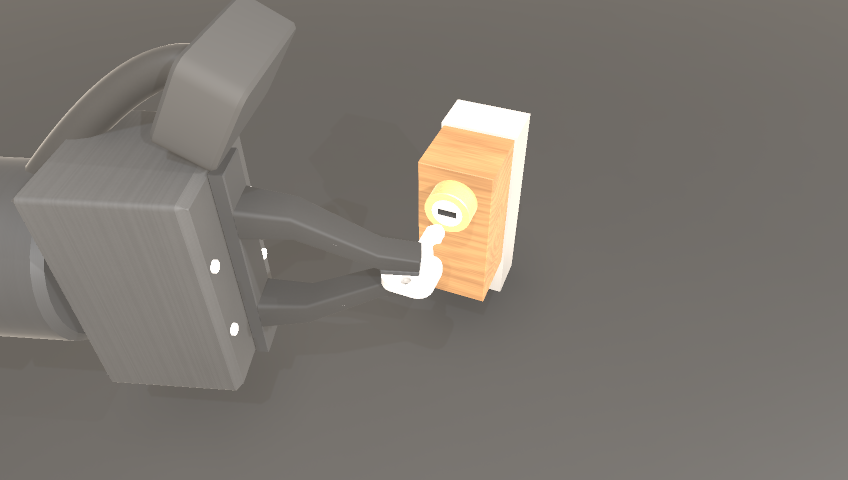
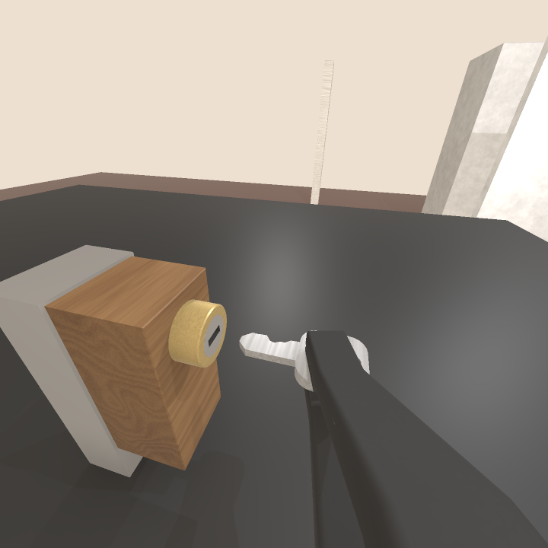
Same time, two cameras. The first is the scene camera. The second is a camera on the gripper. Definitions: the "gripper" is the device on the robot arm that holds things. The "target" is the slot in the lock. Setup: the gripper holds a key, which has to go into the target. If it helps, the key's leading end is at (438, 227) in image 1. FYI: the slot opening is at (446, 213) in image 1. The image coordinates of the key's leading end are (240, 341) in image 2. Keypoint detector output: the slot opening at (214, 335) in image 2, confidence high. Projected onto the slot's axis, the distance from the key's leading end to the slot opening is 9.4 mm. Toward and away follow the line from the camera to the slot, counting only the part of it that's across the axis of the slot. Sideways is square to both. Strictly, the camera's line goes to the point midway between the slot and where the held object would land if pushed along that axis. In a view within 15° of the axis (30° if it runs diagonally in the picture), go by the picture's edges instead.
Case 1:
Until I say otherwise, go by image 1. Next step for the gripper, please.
It's lined up and straight, so guide it straight in.
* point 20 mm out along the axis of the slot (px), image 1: (429, 242)
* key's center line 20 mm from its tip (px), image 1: (420, 257)
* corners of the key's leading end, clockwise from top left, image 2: (241, 335), (242, 342), (239, 347), (239, 341)
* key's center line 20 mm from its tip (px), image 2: (301, 354)
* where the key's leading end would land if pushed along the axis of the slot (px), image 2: (214, 335)
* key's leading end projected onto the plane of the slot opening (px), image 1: (446, 213)
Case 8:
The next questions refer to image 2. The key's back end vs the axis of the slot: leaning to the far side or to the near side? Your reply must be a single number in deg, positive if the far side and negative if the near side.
0
